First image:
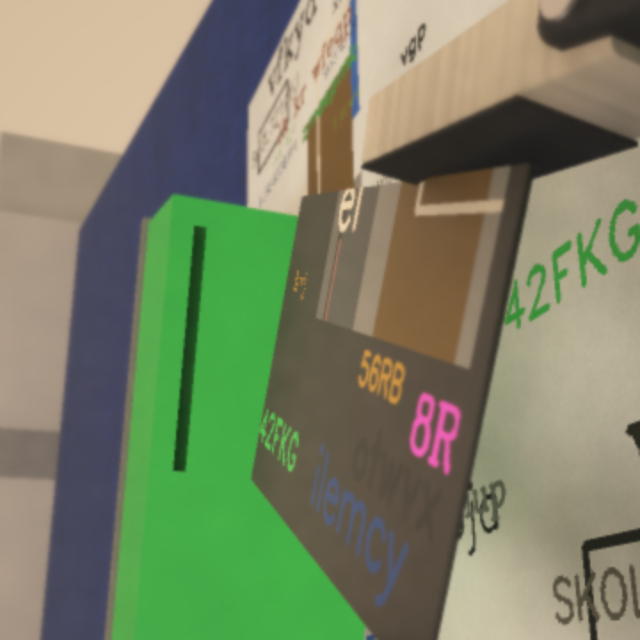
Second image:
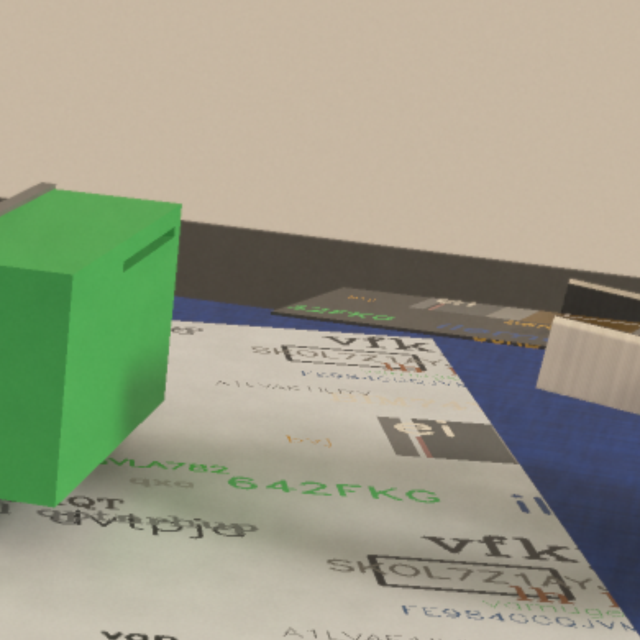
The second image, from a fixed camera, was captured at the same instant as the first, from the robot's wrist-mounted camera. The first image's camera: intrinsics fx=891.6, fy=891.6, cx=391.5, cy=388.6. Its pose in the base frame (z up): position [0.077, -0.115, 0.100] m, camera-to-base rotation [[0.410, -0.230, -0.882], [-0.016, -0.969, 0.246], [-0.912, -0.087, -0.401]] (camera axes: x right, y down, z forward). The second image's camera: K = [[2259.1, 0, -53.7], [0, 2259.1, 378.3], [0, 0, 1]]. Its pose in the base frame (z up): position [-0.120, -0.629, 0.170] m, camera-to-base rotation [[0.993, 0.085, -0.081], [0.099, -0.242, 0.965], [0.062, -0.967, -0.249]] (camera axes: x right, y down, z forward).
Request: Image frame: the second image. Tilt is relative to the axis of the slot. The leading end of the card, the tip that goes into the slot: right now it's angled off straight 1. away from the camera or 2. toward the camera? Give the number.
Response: 1
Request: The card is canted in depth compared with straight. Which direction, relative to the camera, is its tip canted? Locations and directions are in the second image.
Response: Away from the camera
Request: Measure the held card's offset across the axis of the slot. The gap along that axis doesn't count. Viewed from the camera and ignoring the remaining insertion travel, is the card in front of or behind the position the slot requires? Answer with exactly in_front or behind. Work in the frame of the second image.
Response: behind
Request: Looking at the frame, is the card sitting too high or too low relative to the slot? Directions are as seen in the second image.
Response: Too low
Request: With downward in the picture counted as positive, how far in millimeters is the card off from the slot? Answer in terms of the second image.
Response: +8 mm
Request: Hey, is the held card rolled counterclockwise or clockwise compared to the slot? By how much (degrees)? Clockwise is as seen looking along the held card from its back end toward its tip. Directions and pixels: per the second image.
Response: clockwise, 3°
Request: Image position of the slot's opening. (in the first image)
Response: [189, 348]
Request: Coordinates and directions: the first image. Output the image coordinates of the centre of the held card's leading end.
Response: [277, 340]
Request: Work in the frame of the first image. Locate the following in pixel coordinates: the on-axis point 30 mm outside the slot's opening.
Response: [219, 340]
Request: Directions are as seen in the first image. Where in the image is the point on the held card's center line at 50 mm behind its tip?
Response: [361, 381]
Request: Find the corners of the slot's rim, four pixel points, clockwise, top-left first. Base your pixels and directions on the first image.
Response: [194, 225], [206, 227], [185, 471], [172, 471]
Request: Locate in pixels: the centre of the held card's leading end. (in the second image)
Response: [308, 300]
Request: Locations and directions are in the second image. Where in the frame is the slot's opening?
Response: [150, 248]
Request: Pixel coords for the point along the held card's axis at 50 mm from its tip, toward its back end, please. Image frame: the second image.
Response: [504, 324]
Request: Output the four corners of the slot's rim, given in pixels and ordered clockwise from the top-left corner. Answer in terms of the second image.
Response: [123, 261], [175, 226], [174, 236], [122, 273]
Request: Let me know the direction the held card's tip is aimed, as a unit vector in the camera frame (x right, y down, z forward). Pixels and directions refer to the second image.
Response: [-0.88, -0.13, 0.46]
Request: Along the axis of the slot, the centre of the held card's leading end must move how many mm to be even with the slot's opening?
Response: 42 mm
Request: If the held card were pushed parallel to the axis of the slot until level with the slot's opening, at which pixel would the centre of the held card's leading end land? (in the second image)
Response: [147, 280]
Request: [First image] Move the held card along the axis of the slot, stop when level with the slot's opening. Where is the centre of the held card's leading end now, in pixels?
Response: [226, 350]
